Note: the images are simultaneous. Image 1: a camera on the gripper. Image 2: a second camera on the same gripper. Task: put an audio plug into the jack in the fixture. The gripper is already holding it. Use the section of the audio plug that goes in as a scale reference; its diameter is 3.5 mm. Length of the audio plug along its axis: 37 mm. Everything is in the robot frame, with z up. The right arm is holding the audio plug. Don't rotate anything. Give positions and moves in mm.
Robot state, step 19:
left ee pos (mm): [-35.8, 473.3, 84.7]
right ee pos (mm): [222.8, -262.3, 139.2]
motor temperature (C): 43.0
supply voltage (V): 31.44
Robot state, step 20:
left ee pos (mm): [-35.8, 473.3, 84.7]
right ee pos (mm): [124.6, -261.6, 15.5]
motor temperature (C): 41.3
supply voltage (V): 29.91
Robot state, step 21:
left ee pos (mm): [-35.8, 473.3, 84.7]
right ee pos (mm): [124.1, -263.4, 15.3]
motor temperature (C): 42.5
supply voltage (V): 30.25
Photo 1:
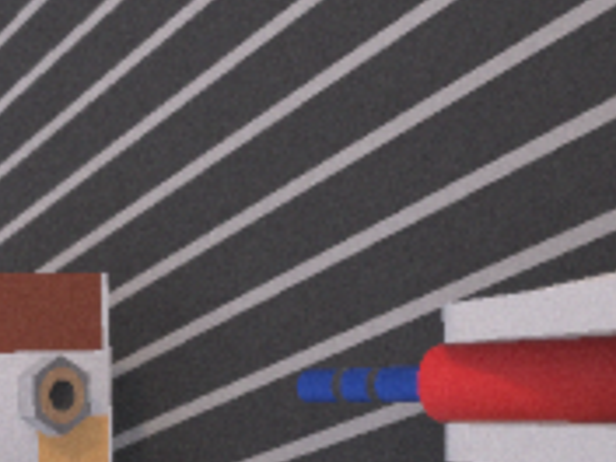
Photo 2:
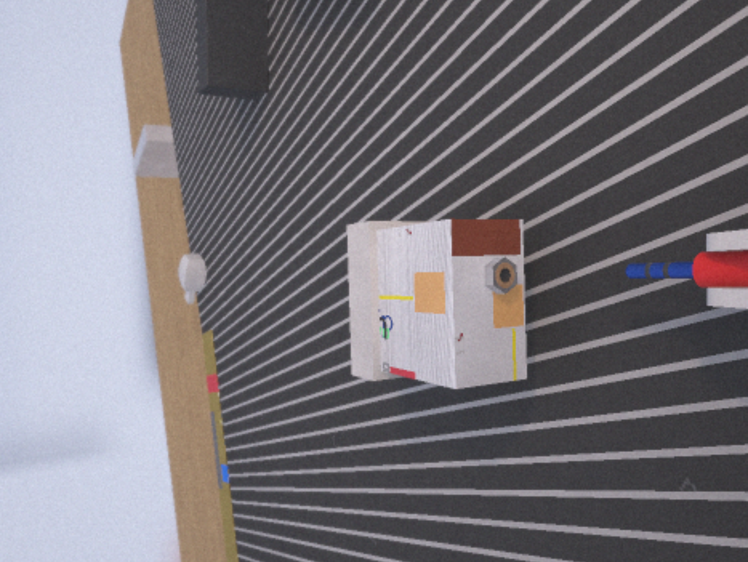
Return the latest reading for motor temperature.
42.5 C
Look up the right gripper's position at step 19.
[222.8, -262.3, 139.2]
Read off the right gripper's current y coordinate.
-263.4
